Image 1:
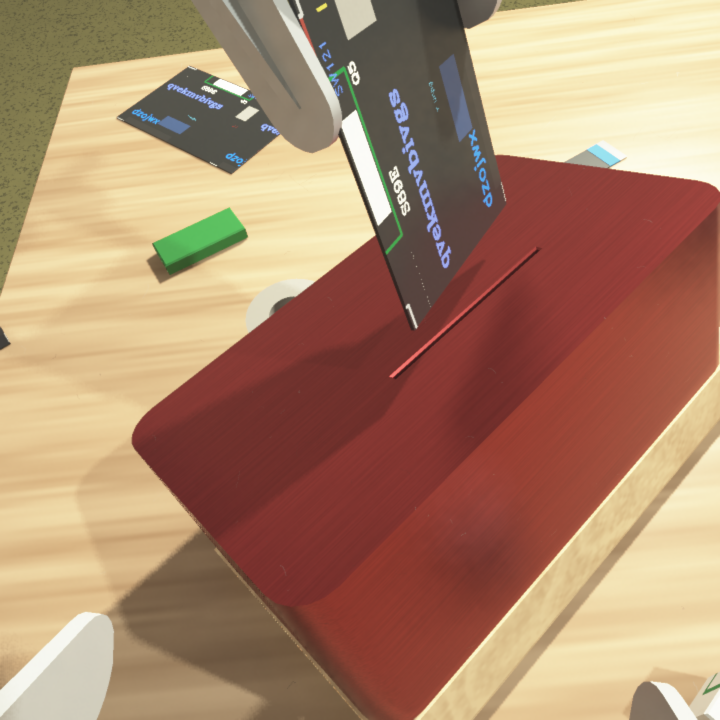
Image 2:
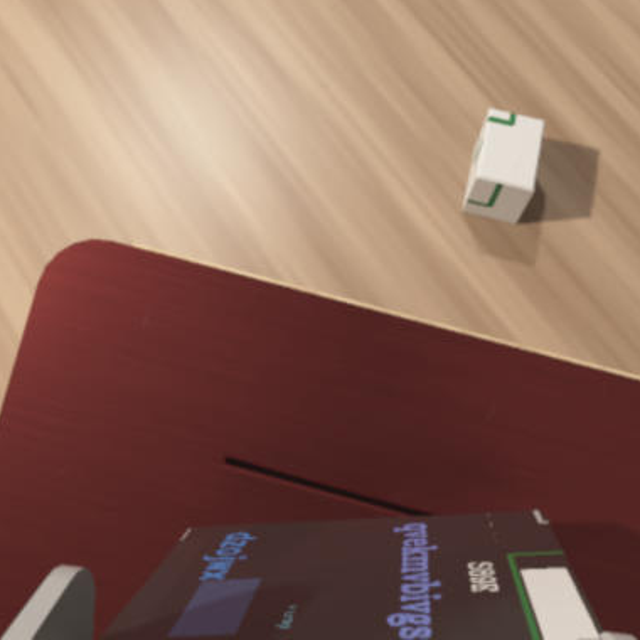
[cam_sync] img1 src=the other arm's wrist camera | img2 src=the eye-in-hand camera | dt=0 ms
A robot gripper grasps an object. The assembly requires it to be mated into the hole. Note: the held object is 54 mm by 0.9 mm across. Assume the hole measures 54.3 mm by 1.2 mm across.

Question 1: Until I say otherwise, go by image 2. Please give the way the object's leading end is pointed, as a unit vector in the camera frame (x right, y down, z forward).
[0.09, 0.05, 0.99]
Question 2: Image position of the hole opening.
[381, 504]
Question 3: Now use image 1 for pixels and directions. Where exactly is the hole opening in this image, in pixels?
[469, 308]
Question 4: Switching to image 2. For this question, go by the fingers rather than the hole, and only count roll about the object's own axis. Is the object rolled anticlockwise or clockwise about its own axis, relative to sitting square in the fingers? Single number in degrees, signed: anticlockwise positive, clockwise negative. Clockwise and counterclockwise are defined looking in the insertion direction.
10
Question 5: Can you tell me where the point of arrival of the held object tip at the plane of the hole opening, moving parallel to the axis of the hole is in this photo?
[364, 504]
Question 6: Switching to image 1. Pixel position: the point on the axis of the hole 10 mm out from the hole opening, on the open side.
[460, 276]
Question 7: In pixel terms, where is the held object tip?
[463, 261]
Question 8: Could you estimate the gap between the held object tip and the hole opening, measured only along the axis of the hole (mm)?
12.3 mm
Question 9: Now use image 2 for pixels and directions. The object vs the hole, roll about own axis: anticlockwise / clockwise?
Anticlockwise
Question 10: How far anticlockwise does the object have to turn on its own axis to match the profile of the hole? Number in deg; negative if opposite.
-19
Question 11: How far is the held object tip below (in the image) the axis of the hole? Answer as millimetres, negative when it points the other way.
0.0
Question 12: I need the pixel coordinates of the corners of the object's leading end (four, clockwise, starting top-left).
[200, 526], [532, 510], [533, 516], [200, 532]
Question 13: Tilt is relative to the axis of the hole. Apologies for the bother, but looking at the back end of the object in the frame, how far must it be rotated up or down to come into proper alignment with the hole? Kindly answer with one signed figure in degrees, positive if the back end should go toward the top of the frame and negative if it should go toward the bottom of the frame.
+3°
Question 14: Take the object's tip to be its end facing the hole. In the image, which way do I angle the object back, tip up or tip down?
Tip down
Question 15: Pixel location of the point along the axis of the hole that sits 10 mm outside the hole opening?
[382, 518]
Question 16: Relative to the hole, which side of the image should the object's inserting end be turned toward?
Left
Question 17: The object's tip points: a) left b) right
b
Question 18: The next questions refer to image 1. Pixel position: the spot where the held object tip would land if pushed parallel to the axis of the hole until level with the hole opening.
[475, 301]
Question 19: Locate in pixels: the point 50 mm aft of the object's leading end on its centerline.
[400, 46]
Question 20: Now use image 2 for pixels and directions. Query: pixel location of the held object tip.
[363, 521]
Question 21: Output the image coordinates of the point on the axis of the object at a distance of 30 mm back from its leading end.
[350, 594]
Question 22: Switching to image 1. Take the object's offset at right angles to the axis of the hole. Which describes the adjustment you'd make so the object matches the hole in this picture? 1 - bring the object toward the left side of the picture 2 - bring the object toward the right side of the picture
1
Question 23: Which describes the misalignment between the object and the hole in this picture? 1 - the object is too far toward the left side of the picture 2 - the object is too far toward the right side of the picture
2
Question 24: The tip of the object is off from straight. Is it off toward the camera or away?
toward
